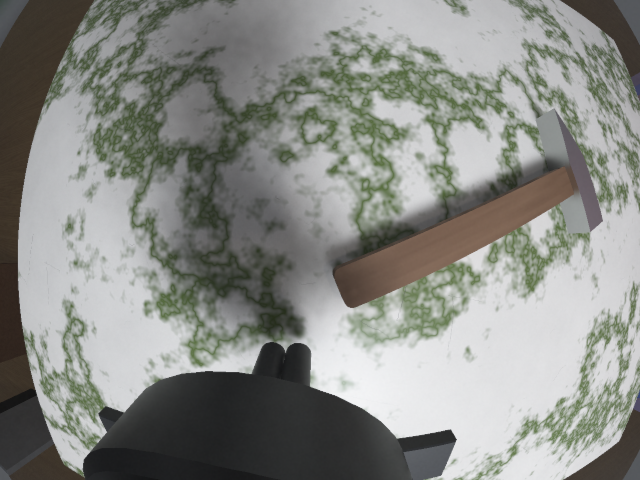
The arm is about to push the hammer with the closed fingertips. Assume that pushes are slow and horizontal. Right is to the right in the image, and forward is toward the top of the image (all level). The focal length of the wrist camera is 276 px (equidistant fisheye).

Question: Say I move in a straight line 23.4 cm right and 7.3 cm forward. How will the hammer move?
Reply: It slides, and turns counterclockwise by about 30° (seen from above).
